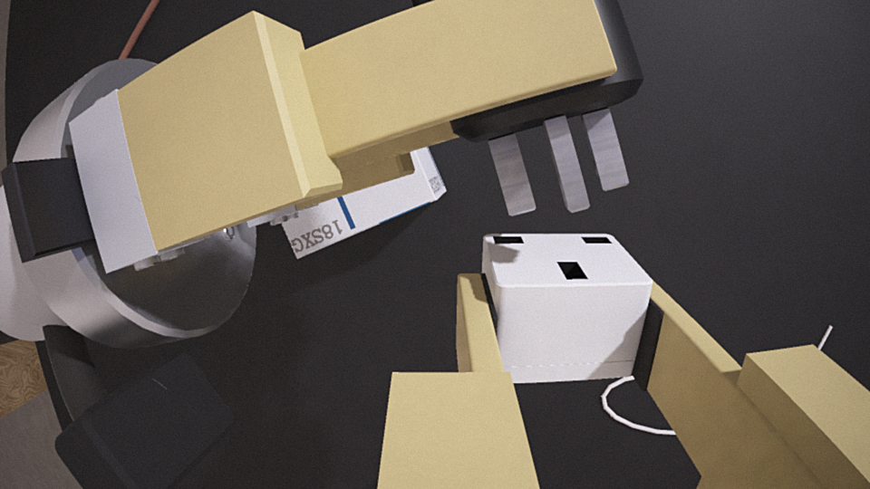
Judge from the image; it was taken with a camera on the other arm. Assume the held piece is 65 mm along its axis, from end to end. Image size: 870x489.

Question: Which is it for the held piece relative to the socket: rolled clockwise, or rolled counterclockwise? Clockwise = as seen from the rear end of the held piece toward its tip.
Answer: Clockwise
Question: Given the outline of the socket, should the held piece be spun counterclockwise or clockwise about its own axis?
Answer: Counterclockwise
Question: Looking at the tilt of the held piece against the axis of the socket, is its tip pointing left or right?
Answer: Right
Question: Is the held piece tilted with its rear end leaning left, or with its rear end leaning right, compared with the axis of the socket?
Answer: Left
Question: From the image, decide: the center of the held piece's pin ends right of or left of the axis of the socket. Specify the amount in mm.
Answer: Right, 1.1 mm
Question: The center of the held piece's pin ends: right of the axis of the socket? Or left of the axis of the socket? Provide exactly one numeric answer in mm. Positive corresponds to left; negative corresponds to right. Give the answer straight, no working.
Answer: -1.1
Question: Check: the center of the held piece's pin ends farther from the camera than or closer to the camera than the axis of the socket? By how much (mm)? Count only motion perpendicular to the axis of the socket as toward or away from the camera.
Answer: Closer, 2.2 mm
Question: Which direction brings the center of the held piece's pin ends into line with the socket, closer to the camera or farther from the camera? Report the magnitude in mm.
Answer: Farther, 2.2 mm
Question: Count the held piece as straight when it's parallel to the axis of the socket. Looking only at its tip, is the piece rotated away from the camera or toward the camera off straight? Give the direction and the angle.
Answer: Toward the camera, 9°
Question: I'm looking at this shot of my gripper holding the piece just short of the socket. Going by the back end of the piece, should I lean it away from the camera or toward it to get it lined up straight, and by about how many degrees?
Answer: Toward the camera, 9°
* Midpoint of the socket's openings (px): (563, 255)
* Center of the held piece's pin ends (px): (573, 204)
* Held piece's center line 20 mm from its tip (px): (547, 111)
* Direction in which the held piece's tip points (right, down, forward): [0.29, 0.95, 0.13]
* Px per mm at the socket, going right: 4.5
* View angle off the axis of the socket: 67°
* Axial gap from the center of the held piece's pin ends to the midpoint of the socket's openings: 12.7 mm
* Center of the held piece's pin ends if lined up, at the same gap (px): (568, 200)
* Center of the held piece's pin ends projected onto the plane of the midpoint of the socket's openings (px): (567, 260)
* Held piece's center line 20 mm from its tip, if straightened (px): (581, 108)
